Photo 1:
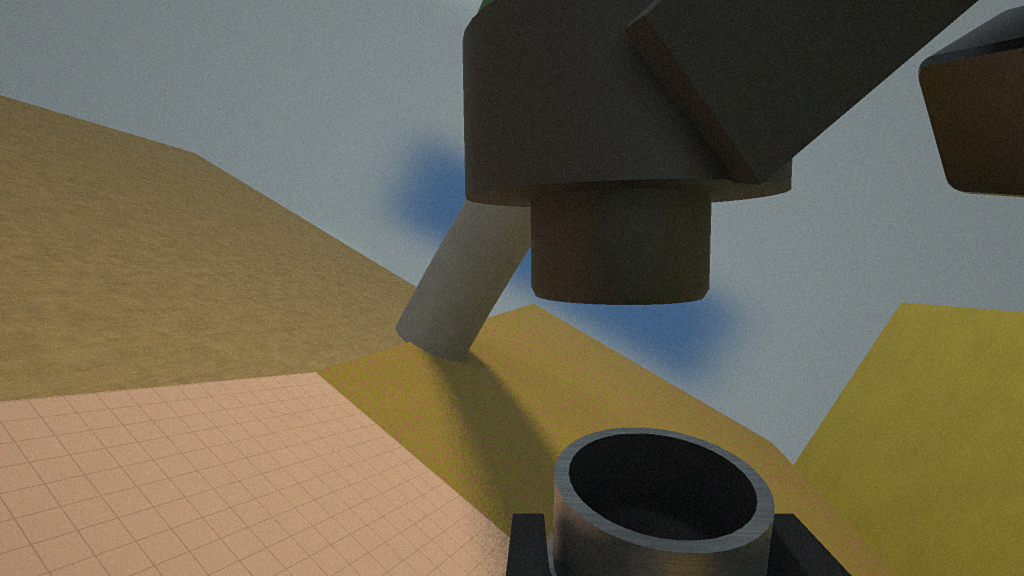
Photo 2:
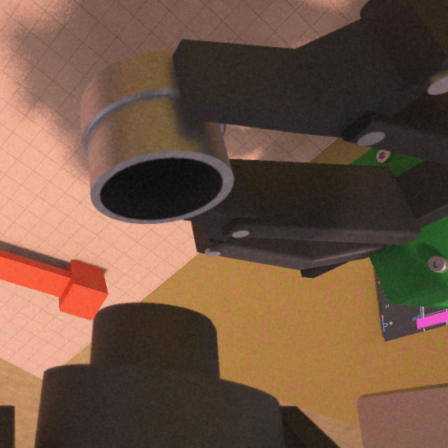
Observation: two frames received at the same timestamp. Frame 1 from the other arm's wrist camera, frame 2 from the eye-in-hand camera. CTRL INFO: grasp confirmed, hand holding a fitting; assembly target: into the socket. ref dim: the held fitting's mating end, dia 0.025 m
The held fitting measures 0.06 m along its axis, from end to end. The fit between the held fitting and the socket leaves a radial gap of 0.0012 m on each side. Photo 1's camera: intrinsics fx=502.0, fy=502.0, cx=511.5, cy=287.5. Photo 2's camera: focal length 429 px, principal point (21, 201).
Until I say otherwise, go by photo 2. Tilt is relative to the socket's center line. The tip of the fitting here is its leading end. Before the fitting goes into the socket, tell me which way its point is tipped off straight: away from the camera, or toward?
Away
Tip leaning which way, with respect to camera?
Away from the camera.
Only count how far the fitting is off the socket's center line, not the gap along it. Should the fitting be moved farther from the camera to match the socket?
No
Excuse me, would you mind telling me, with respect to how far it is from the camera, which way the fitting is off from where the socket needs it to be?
Too far from the camera
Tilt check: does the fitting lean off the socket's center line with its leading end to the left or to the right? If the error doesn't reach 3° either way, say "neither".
Right
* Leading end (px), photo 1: (617, 294)
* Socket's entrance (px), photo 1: (658, 477)
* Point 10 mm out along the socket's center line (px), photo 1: (662, 417)
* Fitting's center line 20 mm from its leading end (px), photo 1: (618, 154)
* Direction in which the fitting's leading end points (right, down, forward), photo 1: [0.01, 1.00, 0.09]
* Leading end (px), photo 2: (152, 321)
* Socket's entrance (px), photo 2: (159, 192)
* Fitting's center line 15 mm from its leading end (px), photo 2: (152, 397)
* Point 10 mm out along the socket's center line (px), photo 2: (165, 230)
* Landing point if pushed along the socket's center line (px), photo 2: (138, 206)
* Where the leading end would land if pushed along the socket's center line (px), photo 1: (608, 469)
